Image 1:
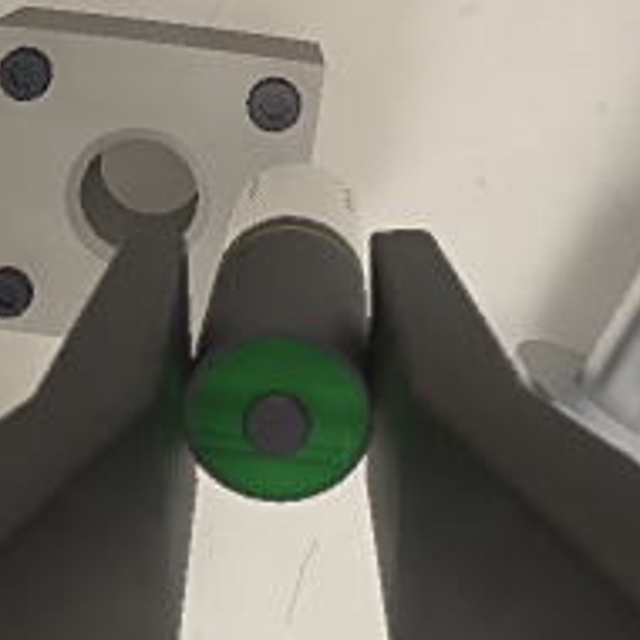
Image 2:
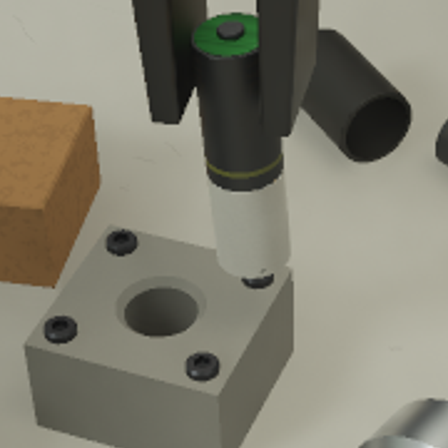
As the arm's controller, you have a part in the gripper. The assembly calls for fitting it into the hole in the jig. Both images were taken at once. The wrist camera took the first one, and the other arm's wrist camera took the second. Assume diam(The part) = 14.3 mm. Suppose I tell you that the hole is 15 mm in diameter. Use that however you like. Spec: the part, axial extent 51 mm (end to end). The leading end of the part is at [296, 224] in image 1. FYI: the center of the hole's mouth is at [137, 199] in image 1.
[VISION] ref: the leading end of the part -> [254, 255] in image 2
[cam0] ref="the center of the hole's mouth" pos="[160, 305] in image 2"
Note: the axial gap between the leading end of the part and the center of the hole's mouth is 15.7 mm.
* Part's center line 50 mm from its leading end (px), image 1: [276, 420]
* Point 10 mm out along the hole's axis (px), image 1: [128, 221]
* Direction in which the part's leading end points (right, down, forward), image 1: [0.05, -0.40, 0.92]
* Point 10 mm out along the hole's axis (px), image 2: [157, 267]
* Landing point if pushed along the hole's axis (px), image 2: [256, 315]
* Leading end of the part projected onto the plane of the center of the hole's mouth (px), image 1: [294, 190]
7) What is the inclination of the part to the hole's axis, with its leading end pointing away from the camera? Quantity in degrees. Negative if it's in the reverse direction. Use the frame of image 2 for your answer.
0
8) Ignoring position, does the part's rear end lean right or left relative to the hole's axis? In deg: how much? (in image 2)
Left, 3 deg
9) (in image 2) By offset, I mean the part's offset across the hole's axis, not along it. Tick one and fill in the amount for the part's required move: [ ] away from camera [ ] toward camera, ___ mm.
Away from camera, 4.8 mm
